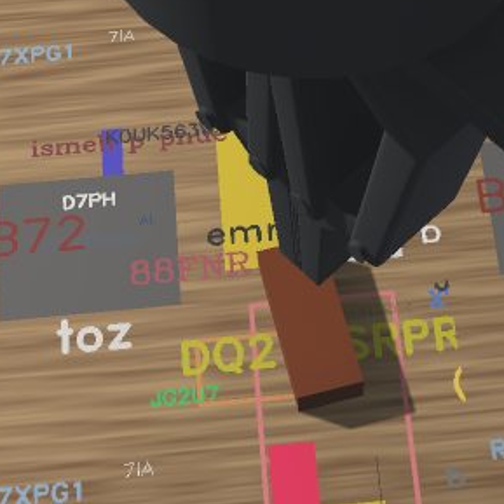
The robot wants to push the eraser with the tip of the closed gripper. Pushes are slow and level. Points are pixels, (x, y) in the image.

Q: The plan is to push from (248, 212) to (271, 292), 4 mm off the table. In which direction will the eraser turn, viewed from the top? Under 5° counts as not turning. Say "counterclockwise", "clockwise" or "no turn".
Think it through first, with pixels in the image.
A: In the image, it goes mostly down.
The center of mass is at (309, 322).
The push's line passes left of the center of mass.
Pushing down, left of the center of mass, turns it counterclockwise.
Answer: counterclockwise
